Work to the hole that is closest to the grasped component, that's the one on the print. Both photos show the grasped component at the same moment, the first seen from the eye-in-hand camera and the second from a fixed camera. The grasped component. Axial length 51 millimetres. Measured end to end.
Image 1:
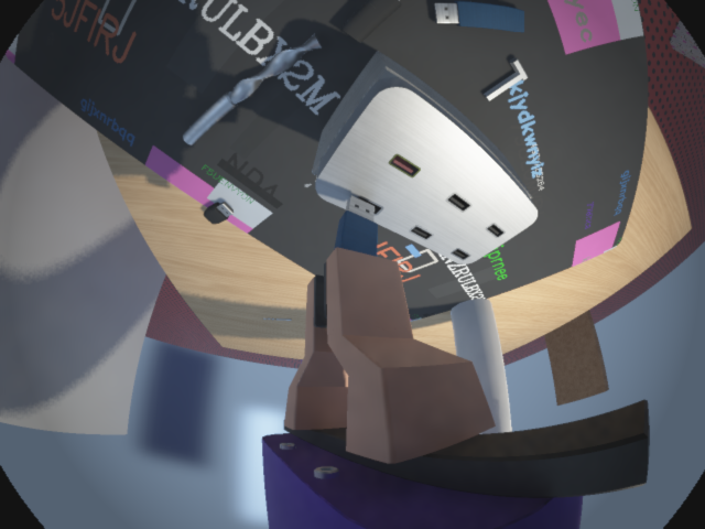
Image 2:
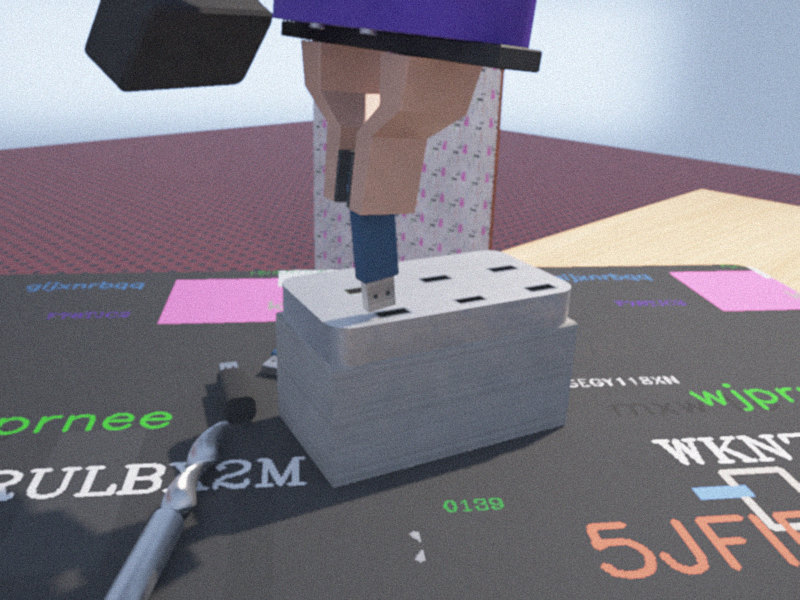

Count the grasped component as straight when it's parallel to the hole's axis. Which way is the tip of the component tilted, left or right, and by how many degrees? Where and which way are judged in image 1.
Right, 4 degrees
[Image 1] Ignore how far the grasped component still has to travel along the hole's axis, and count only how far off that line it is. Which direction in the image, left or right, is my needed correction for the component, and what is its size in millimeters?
Right, 3.3 mm
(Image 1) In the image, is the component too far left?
Yes
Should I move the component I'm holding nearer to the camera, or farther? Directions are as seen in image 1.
I should move it farther.
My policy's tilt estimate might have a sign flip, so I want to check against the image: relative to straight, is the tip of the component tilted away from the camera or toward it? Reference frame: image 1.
The tip is tilted away from the camera.
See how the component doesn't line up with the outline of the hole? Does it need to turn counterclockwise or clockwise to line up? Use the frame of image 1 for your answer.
clockwise
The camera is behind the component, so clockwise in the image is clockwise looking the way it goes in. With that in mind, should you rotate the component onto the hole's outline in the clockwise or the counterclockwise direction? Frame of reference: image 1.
Rotate it in the clockwise direction.
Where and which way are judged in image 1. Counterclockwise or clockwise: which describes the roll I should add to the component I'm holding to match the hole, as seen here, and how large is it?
Clockwise, 5°.
